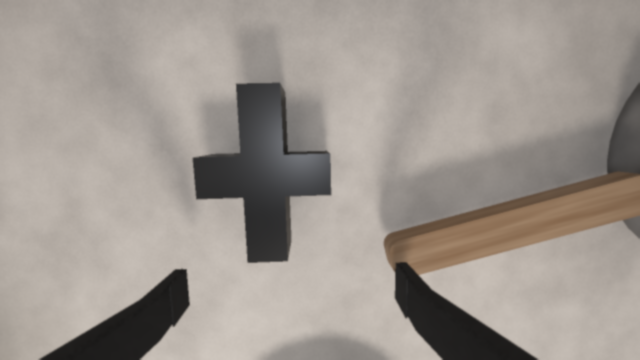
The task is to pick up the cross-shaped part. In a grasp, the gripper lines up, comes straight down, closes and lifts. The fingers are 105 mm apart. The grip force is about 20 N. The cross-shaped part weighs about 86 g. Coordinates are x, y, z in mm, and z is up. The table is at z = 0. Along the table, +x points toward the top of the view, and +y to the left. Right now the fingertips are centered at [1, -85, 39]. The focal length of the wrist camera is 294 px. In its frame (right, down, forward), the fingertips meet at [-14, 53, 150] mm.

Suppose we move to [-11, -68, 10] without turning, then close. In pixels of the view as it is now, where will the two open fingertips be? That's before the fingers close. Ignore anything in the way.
[180, 281] and [353, 276]

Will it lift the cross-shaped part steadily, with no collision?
No
